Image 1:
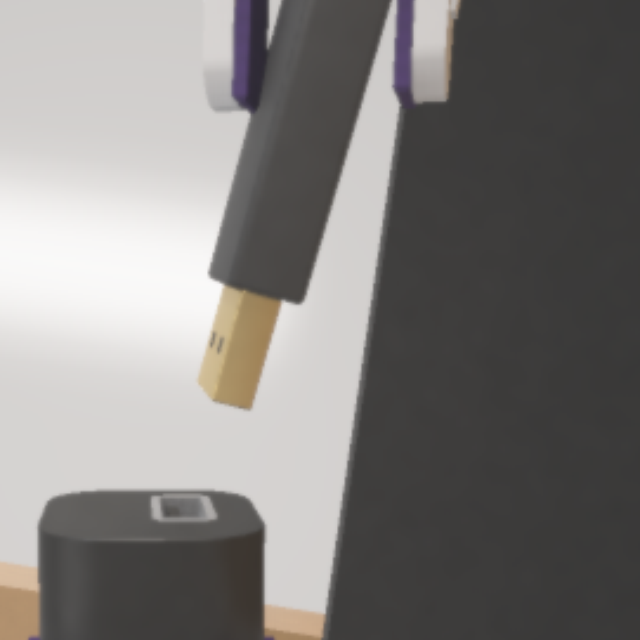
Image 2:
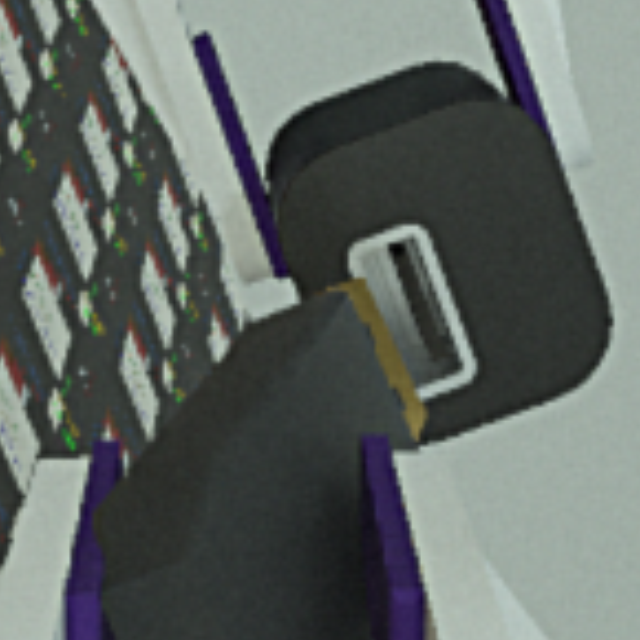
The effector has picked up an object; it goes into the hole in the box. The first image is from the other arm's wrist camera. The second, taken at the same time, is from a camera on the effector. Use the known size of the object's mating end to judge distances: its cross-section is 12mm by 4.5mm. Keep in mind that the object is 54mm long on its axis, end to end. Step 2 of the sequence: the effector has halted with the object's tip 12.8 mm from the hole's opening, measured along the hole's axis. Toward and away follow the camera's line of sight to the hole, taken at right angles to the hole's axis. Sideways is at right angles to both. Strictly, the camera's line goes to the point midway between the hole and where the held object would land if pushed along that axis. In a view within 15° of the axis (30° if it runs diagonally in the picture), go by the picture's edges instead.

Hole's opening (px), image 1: (182, 507)
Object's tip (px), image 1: (222, 396)
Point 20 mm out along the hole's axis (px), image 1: (182, 331)
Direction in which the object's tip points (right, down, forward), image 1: [-0.25, 0.95, 0.20]
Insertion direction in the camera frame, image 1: [0.01, 0.99, 0.14]
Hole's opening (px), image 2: (411, 313)
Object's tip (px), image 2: (370, 355)
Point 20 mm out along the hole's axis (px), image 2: (443, 381)
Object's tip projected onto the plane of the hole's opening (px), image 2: (355, 313)
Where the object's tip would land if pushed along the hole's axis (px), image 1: (221, 510)

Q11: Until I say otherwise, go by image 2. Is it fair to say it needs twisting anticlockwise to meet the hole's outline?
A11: No

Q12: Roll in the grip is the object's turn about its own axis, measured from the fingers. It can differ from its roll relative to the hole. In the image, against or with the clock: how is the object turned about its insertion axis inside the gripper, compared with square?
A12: against the clock

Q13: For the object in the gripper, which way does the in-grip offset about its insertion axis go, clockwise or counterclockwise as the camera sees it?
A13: counterclockwise

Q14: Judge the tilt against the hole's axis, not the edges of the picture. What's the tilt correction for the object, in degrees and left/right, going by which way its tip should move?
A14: 15° left

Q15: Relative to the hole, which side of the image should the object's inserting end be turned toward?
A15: Left

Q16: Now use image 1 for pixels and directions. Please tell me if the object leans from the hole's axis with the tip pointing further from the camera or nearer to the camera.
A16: Further

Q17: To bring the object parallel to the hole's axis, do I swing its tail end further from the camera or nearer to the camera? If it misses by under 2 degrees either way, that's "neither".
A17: Further
